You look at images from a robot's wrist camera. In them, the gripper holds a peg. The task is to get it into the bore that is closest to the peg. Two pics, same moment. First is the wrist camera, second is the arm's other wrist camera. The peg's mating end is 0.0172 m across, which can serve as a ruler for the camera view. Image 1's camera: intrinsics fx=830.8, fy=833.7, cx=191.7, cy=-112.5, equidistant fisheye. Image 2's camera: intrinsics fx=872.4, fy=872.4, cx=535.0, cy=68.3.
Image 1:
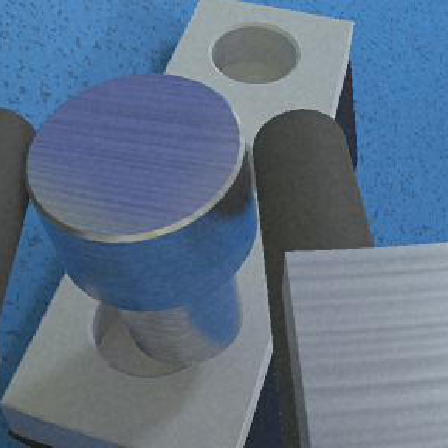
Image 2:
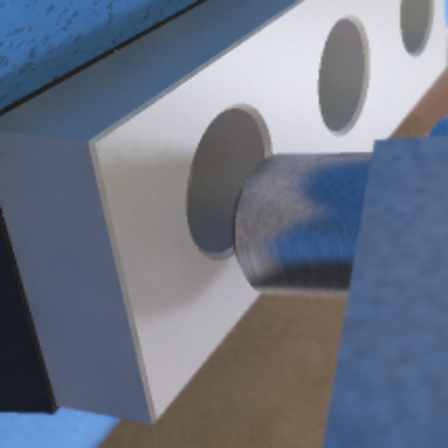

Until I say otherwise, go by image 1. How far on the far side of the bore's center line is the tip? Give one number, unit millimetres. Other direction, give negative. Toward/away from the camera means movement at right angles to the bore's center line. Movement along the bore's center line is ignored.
-1.5
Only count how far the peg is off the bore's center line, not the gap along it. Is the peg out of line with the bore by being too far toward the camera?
Yes
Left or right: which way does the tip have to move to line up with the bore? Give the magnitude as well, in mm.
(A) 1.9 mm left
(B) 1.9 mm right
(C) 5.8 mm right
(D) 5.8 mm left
D
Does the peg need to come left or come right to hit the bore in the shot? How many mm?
Left, 5.8 mm
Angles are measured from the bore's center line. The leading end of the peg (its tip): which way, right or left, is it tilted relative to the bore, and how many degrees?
Right, 9°
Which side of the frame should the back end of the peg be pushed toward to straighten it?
Right
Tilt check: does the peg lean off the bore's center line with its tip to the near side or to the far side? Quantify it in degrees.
1° to the near side
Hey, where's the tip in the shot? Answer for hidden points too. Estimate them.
(187, 321)
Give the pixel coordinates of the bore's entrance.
(149, 323)
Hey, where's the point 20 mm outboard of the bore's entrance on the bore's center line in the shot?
(143, 254)
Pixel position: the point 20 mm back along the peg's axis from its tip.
(163, 248)
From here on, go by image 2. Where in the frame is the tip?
(265, 223)
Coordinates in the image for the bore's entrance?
(233, 181)
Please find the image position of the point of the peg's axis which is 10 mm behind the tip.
(338, 224)
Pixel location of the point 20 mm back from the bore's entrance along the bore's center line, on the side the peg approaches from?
(388, 200)
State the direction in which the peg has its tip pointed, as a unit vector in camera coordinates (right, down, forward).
[-0.96, 0.04, 0.29]
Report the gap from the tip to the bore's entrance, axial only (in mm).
3.2
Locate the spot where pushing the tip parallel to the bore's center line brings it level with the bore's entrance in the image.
(242, 220)
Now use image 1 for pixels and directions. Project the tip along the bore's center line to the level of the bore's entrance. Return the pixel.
(187, 330)
